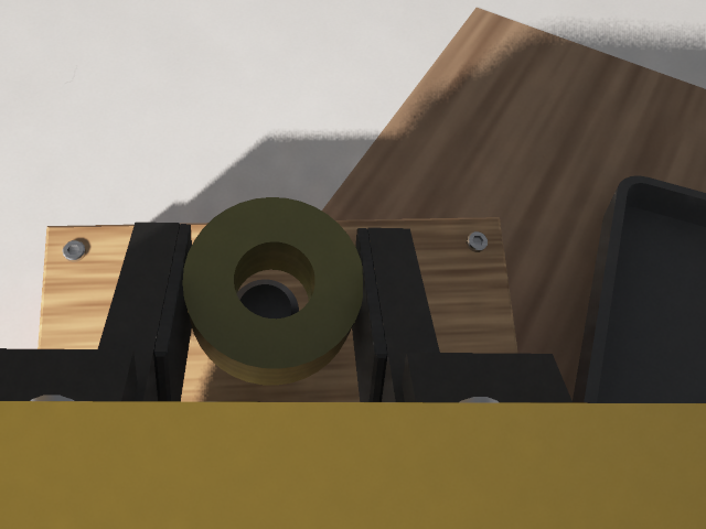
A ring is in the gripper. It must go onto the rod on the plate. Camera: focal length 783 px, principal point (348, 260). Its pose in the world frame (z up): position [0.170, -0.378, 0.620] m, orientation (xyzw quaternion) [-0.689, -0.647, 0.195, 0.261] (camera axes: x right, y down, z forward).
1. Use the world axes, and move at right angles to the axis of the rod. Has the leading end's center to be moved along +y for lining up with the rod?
no

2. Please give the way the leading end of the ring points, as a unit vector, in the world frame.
[-0.31, -0.03, -0.95]

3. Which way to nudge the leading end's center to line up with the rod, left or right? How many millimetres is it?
left, 1 mm

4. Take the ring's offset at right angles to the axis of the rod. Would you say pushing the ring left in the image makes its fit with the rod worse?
No

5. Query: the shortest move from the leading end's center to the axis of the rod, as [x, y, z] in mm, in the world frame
[0.0, -1.1, 0.0]

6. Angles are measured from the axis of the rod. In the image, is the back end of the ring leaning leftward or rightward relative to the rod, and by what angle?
Rightward, 2°

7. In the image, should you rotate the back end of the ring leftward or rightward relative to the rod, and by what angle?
Leftward, 2°
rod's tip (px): (264, 309)
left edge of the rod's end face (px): (237, 310)
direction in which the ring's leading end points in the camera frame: [-0.12, 0.34, 0.93]
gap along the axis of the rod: 3 mm
